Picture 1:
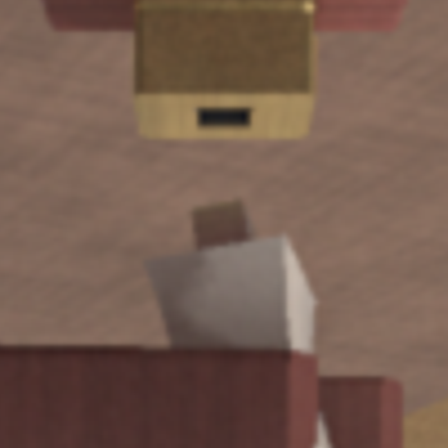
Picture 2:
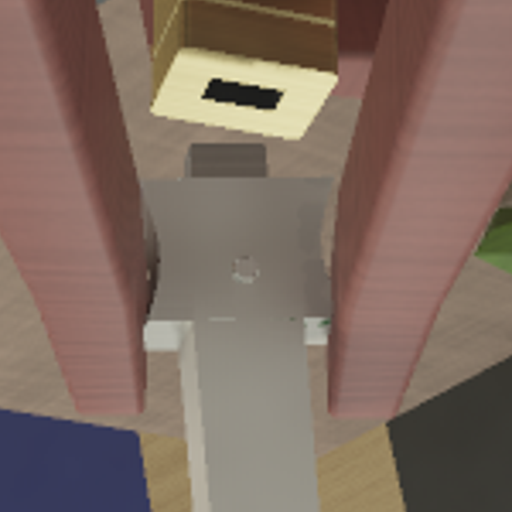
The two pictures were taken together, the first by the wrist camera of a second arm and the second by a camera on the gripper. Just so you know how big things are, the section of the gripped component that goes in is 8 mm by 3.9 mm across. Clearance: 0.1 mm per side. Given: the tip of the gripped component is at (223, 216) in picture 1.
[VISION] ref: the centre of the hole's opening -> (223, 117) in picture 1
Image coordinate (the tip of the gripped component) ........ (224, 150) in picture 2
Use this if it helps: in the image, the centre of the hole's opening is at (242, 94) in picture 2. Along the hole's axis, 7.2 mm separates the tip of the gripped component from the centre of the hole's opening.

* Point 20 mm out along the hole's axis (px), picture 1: (223, 387)
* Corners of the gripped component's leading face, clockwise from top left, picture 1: (190, 207), (242, 197), (255, 225), (206, 234)
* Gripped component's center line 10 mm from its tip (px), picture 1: (242, 346)
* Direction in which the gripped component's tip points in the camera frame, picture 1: [-0.14, -0.91, 0.39]
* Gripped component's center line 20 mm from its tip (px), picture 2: (239, 334)
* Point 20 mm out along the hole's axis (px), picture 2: (242, 261)
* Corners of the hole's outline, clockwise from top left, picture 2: (211, 77), (286, 91), (273, 111), (200, 98)
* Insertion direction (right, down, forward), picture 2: [0.01, -0.92, 0.40]
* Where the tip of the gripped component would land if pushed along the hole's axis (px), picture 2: (224, 91)
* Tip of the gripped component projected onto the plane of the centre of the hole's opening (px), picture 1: (223, 122)

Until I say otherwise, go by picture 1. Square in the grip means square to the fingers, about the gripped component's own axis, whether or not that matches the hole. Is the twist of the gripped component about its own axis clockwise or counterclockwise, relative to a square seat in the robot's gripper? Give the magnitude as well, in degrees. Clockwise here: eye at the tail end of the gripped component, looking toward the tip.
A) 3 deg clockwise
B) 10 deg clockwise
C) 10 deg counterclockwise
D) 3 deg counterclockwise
B

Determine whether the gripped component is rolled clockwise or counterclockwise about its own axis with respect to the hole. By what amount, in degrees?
7 deg counterclockwise

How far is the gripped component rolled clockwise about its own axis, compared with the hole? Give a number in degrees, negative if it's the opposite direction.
-7

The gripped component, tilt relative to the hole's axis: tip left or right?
Left

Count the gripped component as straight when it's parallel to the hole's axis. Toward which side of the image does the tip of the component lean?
Left

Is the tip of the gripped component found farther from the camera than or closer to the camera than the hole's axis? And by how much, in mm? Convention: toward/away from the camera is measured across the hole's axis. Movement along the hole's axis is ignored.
2 mm farther

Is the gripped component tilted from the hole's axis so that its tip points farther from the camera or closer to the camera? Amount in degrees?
8 deg farther

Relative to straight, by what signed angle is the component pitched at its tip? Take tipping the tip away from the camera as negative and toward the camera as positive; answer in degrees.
-8°

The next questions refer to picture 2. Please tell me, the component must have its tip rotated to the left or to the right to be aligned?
To the right.

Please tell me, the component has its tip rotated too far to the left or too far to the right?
Too far to the left.
